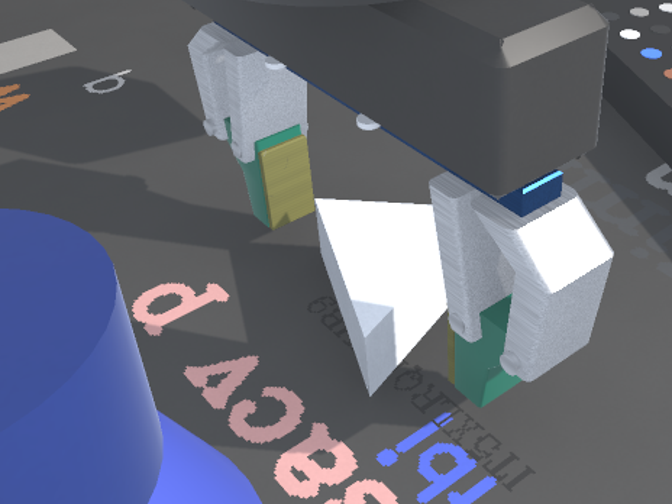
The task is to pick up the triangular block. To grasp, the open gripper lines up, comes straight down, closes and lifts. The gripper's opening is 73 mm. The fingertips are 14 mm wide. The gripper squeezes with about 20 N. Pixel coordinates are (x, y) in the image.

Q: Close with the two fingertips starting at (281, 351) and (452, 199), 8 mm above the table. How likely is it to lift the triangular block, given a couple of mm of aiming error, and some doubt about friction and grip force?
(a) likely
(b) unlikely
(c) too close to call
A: c
